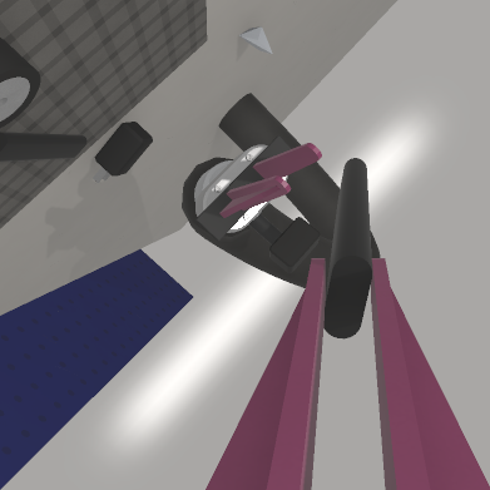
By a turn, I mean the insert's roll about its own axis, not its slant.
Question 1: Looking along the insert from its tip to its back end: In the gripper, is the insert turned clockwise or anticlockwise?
anticlockwise
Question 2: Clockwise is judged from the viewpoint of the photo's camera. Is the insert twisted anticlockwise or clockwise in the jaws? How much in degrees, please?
11° clockwise
